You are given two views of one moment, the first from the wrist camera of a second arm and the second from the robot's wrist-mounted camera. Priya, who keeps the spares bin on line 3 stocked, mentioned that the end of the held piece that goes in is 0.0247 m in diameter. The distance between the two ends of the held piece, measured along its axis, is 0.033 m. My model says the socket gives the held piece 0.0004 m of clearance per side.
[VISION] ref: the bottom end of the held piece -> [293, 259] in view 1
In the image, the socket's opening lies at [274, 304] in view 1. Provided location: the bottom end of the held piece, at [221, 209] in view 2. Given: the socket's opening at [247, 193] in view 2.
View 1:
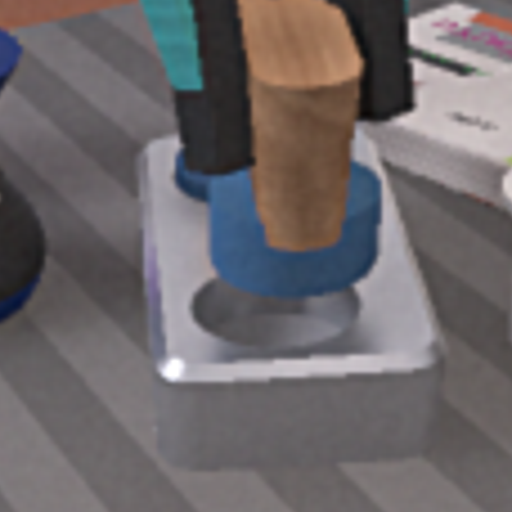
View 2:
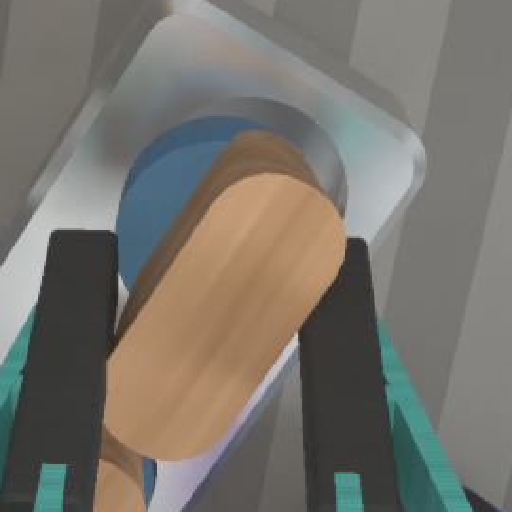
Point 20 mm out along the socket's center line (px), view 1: [276, 180]
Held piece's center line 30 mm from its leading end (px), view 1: [297, 62]
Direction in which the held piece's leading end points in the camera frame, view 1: [0.08, 0.79, 0.60]
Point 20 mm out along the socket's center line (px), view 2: [249, 251]
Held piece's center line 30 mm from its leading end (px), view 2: [219, 308]
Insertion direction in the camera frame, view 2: [0.03, -0.26, 0.97]
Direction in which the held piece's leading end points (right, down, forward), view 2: [0.03, -0.26, 0.97]
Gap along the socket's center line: 6 mm
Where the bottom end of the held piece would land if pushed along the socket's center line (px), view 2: [221, 192]
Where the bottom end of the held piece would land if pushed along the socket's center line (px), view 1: [292, 297]
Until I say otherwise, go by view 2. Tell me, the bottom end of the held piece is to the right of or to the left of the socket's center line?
Left
